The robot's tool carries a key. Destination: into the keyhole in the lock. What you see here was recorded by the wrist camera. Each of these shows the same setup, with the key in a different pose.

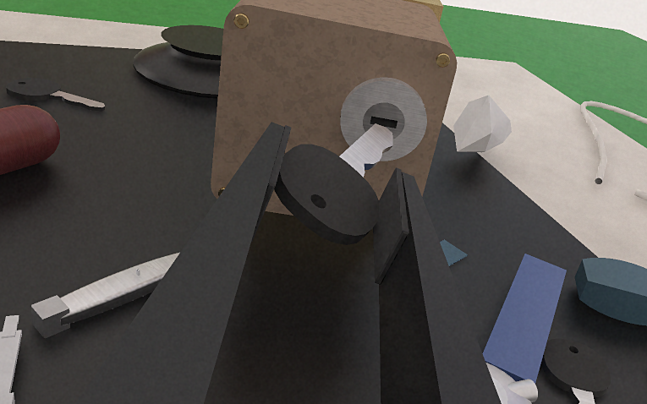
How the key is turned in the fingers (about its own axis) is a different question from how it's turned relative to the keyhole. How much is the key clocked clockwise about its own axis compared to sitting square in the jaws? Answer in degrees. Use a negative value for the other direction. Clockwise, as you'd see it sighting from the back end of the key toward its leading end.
12
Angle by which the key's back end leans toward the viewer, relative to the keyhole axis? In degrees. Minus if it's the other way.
7
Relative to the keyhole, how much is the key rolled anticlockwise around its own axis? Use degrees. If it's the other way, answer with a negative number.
-25
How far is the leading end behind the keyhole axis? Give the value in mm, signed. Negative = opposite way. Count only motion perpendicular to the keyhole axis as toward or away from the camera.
-7
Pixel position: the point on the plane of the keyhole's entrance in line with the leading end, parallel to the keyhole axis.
[384, 102]
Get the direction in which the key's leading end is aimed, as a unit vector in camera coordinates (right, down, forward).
[0.30, -0.36, 0.89]

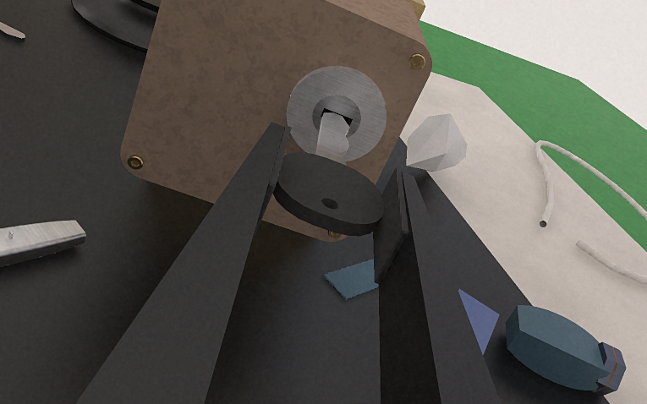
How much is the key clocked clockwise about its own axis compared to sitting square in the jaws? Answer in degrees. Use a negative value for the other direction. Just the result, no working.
0
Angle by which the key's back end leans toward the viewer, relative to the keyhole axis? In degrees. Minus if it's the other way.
0
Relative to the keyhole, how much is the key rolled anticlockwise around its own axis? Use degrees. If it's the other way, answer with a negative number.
0
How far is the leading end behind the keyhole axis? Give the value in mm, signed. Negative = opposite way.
0
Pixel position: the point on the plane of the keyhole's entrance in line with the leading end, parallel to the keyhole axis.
[336, 117]
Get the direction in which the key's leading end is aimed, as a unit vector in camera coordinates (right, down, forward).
[-0.04, -0.45, 0.89]

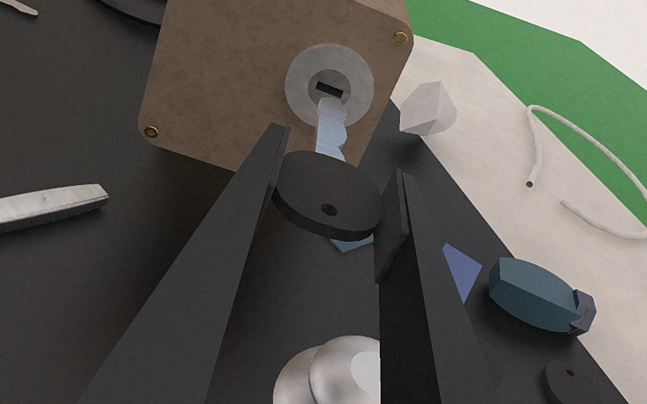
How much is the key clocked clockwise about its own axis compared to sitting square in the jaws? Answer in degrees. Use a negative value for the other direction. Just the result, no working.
0
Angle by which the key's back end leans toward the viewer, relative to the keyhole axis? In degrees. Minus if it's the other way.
-4
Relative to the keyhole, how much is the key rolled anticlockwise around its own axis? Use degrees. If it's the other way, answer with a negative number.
-1
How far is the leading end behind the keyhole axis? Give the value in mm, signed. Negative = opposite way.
-7
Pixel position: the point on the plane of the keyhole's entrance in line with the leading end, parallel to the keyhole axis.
[336, 71]
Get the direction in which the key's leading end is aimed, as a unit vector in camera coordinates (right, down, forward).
[-0.05, -0.57, 0.82]
